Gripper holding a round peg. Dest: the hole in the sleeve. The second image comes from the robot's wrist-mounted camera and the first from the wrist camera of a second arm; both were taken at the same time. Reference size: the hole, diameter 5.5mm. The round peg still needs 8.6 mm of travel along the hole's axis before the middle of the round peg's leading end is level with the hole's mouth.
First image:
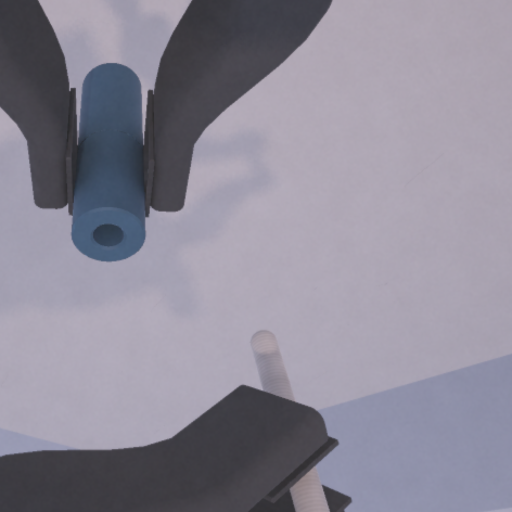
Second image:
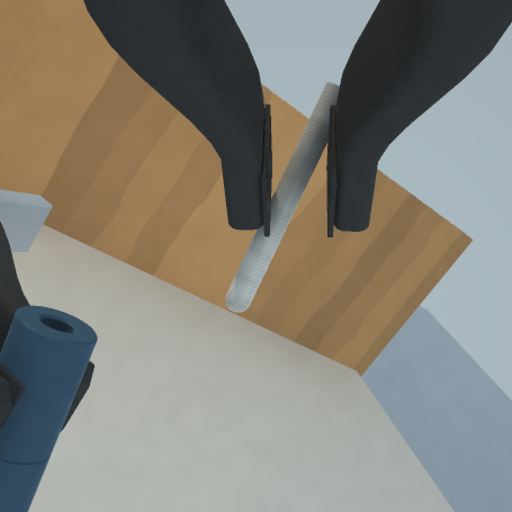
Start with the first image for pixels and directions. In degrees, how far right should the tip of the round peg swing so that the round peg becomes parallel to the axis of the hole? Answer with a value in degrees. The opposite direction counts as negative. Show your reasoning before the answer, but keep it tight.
Tip at (260, 332)
30 mm back along its center line: (303, 478)
If it were straight, that would be at (285, 480)
The difference has a component of 18.2 px right
At about 6.44 px/mm, that's 18.2 / 6.44 = 2.8 mm
Its rear end leans asin(2.8 / 30) = 5° that way, so its tip points left
=> 5
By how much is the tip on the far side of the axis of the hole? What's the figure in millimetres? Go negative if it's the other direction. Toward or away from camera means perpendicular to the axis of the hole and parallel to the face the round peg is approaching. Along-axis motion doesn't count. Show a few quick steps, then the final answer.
The first image: tip at (260, 332), hole at (108, 237)
The second image: tip at (232, 310), hole at (58, 323)
Let g be the gap along the axis, d the offset away from the first image's camera, and s the offset to the right in the first image
s ≈ 26.2 mm
In the first image it looks 17.1 mm out along the axis: 0.69 g + 0.72 d - 0.11 s = 17.1
In the second image it looks 13.3 mm out along the axis: 0.94 g - 0.14 d + 0.31 s = 13.3
Solving: g = 8.4 mm, d = 19.7 mm
=> 19.7
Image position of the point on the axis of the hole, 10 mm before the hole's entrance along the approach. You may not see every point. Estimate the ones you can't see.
(107, 278)
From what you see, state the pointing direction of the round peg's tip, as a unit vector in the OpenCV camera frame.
[-0.08, -0.75, 0.65]
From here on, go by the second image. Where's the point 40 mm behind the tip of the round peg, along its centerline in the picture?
(324, 117)
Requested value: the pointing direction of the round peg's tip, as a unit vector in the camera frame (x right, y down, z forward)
[-0.44, 0.89, 0.14]
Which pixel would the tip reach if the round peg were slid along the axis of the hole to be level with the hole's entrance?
(215, 349)
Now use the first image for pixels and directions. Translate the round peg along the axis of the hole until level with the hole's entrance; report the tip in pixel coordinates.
(255, 298)
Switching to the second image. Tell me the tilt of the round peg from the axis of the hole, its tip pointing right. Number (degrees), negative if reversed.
-2
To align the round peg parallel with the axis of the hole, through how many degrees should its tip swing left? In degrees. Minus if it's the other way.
-2
